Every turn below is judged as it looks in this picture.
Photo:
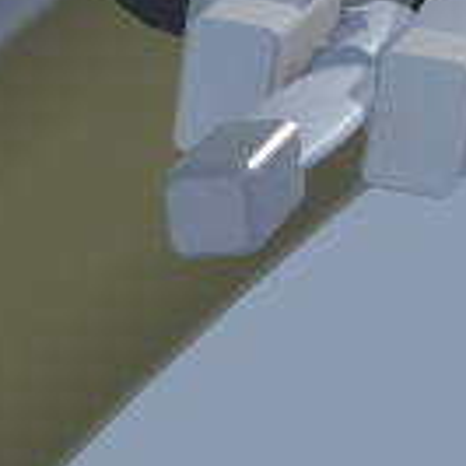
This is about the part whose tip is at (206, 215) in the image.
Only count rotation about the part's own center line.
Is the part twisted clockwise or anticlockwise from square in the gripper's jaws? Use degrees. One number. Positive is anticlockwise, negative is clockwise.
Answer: +14
